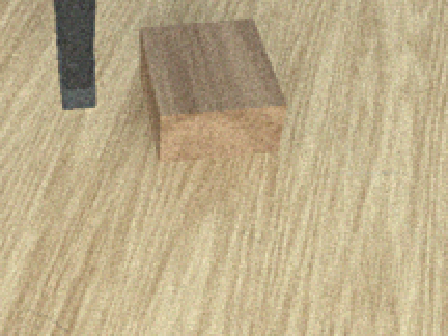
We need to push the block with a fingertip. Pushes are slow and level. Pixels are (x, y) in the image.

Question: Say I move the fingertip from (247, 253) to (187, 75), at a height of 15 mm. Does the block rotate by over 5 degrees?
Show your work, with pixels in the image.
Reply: In the image, it goes mostly up.
The center of mass is at (207, 88). Projected to the push's height, it's at (208, 77).
The push's line passes left of the center of mass.
Pushing up, left of the center of mass, turns it clockwise.
Answer: Yes
